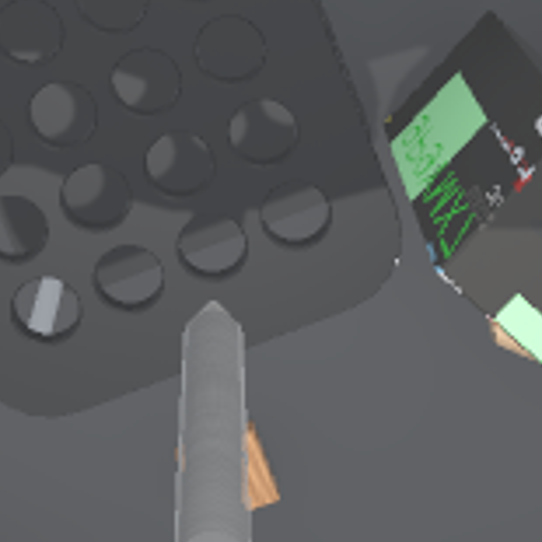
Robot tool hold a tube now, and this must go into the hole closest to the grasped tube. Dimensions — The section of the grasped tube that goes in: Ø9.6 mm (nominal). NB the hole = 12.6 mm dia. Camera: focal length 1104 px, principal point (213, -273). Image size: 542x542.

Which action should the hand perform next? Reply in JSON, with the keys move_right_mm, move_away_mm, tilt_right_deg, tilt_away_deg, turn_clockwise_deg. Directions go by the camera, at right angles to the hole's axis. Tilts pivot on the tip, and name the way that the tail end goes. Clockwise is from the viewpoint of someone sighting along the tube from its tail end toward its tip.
{"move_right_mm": -0.2, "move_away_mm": 0.8, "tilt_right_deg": 0, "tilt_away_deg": -1, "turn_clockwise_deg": 0}
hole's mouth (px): (212, 247)
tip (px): (213, 307)
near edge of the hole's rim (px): (212, 215)
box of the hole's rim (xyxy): [179, 215, 245, 280]
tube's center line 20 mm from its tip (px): (213, 384)
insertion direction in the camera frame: [0.00, -0.05, 1.00]
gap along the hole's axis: 21 mm
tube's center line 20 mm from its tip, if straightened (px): (212, 383)
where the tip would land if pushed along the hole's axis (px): (213, 243)
